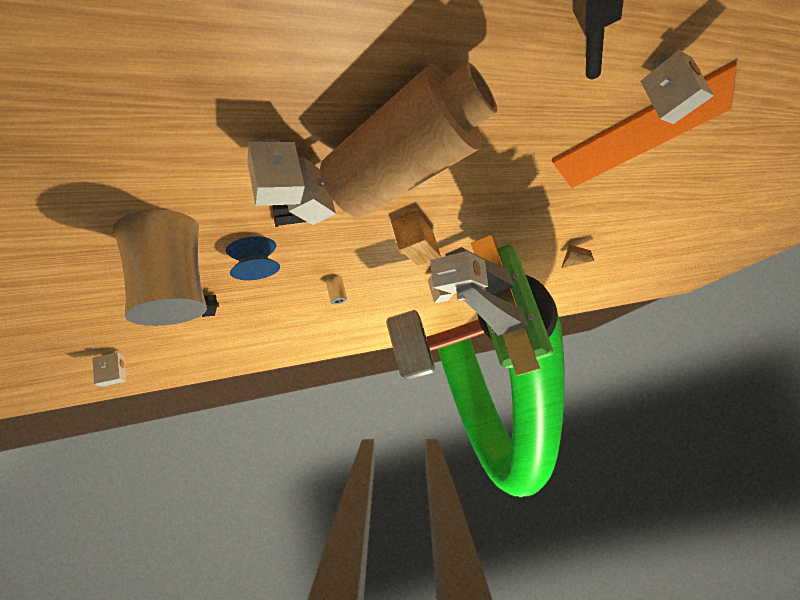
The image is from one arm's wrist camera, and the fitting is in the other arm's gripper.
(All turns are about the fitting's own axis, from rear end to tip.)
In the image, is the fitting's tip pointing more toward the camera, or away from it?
Toward
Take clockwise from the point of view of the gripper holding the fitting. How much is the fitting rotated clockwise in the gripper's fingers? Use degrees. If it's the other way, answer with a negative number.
-12
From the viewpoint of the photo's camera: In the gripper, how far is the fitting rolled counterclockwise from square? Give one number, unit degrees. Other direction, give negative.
-12
